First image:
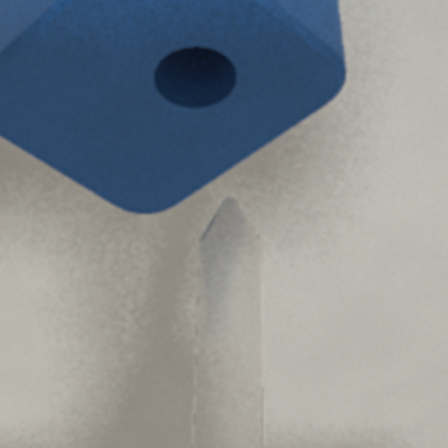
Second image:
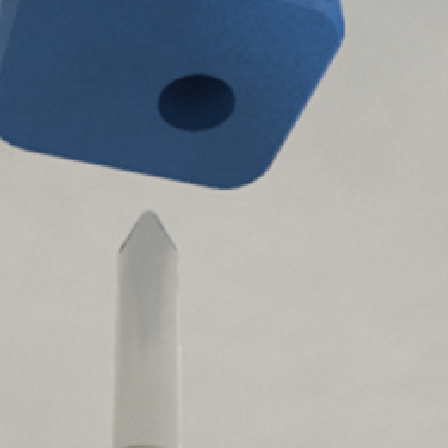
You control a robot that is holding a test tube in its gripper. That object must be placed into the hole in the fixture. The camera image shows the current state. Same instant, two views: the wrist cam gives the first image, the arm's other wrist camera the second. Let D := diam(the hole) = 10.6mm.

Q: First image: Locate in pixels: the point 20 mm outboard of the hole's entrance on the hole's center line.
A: (196, 197)

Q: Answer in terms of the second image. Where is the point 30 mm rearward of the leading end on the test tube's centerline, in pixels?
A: (146, 401)

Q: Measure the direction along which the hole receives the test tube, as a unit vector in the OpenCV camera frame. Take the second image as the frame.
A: [0.03, -0.82, 0.57]

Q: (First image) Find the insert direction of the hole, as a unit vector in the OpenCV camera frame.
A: [0.01, -0.83, 0.56]

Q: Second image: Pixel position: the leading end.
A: (148, 215)

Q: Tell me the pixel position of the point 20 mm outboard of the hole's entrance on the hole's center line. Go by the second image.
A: (201, 216)

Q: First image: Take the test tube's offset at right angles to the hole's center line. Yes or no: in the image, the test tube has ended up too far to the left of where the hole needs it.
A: No

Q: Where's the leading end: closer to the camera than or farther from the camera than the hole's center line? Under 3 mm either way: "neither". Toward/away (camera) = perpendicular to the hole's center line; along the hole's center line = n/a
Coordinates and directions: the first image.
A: farther

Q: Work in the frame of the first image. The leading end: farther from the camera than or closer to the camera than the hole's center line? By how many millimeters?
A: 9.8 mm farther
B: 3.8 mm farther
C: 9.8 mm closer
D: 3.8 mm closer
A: A

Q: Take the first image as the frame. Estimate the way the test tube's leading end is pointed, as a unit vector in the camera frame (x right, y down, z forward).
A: [0.04, -0.83, 0.56]

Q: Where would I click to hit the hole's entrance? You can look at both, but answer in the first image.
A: (195, 78)

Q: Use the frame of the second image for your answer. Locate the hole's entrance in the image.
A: (196, 103)

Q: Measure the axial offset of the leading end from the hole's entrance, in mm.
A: 12.6 mm

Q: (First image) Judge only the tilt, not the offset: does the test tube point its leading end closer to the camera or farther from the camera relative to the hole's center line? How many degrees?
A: 0 deg

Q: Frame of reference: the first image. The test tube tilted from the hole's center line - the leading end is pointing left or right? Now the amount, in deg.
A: right, 2 deg

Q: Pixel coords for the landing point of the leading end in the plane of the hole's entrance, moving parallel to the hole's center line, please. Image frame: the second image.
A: (148, 148)

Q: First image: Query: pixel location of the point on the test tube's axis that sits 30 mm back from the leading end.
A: (228, 402)

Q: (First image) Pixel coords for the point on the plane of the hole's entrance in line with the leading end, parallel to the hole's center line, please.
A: (228, 131)

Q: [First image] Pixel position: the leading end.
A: (230, 202)

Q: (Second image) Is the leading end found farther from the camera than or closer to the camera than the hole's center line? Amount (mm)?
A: farther, 8.2 mm

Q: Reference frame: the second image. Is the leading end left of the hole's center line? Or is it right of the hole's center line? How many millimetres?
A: left, 6.8 mm

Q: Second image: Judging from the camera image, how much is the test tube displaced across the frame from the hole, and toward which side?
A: 6.8 mm toward the left
